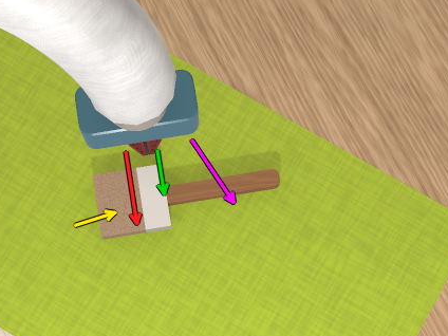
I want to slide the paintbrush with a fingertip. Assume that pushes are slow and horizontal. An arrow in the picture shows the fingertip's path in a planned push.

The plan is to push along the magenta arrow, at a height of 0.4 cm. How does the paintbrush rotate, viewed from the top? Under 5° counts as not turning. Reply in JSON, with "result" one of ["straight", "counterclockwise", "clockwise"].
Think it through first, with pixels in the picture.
The push goes from [192, 140] to [233, 202].
In the picture, it goes mostly down.
The center of mass is at [163, 196].
The push's line passes right of the center of mass.
Pushing down, right of the center of mass, turns it clockwise.
Answer: {"result": "clockwise"}
